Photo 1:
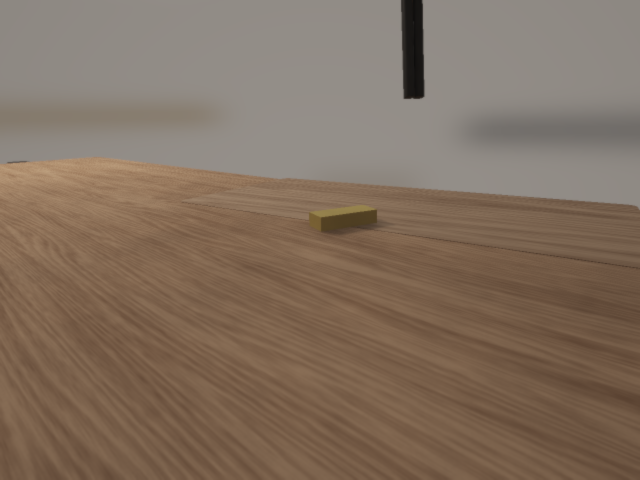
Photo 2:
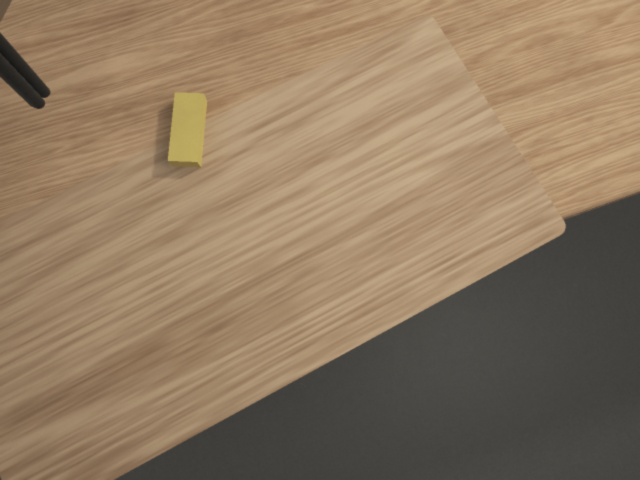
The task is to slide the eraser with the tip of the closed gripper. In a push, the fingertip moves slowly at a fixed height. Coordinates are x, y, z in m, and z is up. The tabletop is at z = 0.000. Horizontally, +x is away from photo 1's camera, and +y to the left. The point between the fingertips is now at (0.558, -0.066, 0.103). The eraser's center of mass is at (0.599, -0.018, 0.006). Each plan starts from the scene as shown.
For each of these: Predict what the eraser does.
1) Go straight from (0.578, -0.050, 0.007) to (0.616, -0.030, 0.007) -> It slides, and turns counterclockwise by about 45° (seen from above).
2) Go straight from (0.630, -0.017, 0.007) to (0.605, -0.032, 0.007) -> It slides, and turns clockwise by about 30° (seen from above).
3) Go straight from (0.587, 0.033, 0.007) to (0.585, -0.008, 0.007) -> It slides, and turns counterclockwise by about 15° (seen from above).
